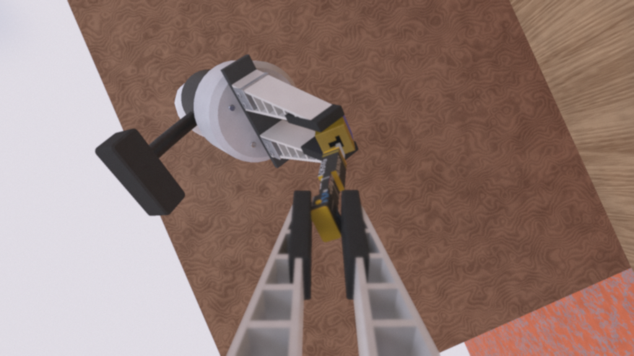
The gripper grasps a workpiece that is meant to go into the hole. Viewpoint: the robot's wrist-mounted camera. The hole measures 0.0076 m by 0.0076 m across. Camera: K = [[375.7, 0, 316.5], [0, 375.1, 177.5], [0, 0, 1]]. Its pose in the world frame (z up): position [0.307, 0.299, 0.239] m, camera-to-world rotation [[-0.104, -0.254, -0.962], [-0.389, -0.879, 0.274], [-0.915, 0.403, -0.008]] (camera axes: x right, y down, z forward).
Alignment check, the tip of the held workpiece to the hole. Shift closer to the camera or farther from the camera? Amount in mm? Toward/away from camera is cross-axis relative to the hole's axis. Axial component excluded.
0.1 mm closer

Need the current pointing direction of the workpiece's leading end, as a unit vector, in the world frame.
[-0.75, 0.60, -0.28]

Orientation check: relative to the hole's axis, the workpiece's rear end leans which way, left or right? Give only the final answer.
left

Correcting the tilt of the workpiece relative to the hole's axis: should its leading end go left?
yes

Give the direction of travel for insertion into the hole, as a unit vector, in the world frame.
[-0.68, 0.70, -0.22]

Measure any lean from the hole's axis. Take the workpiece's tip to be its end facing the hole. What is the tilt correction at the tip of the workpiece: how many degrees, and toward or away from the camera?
6° toward the camera

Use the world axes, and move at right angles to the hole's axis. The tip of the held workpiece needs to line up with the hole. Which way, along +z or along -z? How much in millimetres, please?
0.1 mm +z

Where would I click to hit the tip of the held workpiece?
x=336, y=150

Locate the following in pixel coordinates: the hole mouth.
x=335, y=143

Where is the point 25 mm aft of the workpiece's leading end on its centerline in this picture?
x=333, y=170

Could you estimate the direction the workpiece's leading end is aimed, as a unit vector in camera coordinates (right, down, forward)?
[0.10, -0.45, 0.89]

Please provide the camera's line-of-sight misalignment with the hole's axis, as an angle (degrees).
27

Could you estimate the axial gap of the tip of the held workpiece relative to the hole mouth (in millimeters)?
8.6

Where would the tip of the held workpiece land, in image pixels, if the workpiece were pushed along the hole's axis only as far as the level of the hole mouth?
x=335, y=143

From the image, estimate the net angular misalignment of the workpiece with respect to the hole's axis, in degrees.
8
